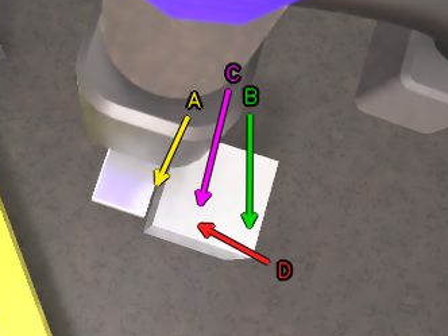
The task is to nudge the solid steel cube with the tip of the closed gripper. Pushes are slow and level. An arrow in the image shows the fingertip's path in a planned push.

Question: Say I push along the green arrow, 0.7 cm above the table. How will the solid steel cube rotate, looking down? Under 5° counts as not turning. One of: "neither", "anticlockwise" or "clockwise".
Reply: clockwise
